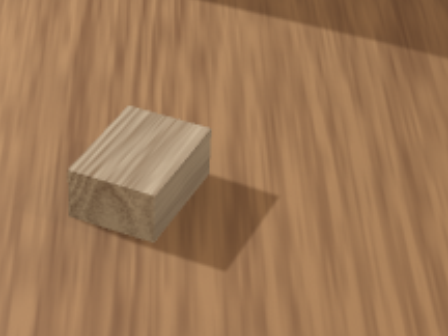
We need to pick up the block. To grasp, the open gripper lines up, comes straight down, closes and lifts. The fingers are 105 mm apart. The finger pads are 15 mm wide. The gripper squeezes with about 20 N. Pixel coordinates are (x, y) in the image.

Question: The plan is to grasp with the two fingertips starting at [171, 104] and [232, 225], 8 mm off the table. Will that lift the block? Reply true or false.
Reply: false
